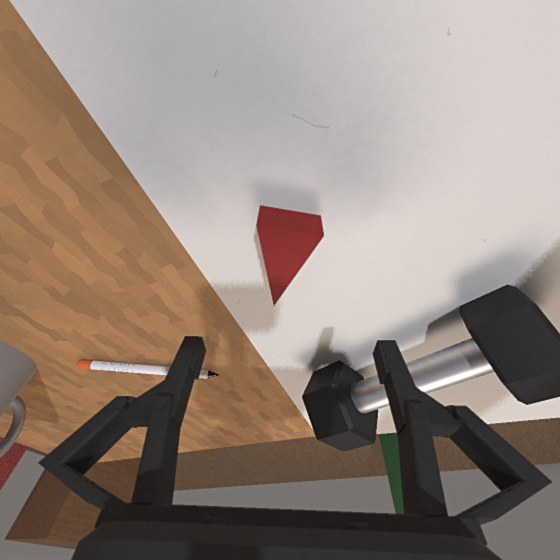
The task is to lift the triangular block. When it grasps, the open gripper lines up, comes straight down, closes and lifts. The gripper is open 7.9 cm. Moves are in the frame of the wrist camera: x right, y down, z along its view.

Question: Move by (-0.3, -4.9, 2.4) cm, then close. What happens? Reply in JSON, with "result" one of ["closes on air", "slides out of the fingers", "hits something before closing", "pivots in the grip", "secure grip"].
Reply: {"result": "secure grip"}
